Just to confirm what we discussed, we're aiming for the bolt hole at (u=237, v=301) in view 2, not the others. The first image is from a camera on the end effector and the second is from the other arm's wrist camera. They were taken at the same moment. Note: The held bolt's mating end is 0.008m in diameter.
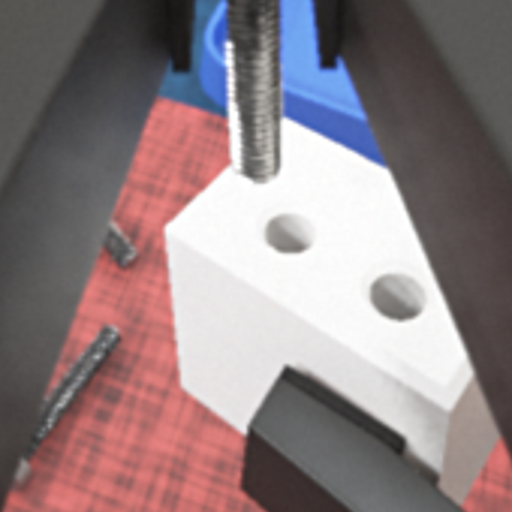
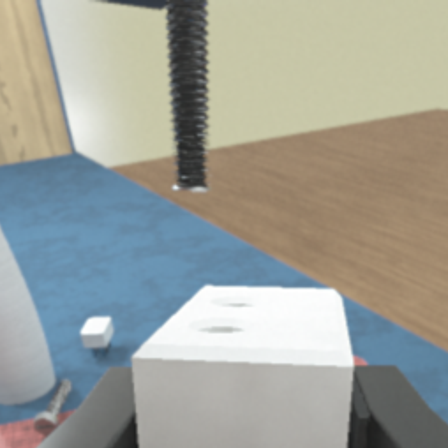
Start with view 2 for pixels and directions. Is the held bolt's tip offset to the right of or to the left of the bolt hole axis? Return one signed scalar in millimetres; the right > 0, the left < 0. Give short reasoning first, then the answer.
Tip at (191, 190), bolt hole at (237, 301)
Gap along the axis ≈ 22.1 mm
Pushed straight in, it lands at (195, 300)
Its miss has a component of 41.5 px to the left
Scale that way ≈ 4.6 px/mm
Offset = 41.5 / 4.6 = 9.0 mm
Answer: -9.0
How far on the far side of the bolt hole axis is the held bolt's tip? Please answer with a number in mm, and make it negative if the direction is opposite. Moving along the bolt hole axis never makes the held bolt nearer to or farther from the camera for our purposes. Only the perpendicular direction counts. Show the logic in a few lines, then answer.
View 2: tip at (191, 190), bolt hole at (237, 301)
View 1: tip at (257, 167), bolt hole at (290, 227)
Let g be the gap along the axis, d the offset away from view 2's camera, and s the offset to the right in view 2
s ≈ -9.0 mm
In view 2 it looks 21.8 mm out along the axis: 0.98 g + 0.2 d + 0.01 s = 21.8
In view 1 it looks -5.0 mm across the axis (right is positive): -0.9 d + 0.43 s = -5.0
Solving: g = 22.1 mm, d = 1.3 mm
Answer: 1.3
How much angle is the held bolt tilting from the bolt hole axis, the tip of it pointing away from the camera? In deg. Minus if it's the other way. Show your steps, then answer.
If it were straight, the held bolt would be seen about 89° from end-on
It's seen about 89° from end-on
Its rear end leans 89 - 89 = 0°
Answer: 0
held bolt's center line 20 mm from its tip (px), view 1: (254, 65)
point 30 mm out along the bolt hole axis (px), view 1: (290, 95)
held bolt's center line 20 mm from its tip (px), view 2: (188, 74)
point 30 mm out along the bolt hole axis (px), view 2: (236, 146)
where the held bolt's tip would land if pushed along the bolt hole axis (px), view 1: (259, 263)
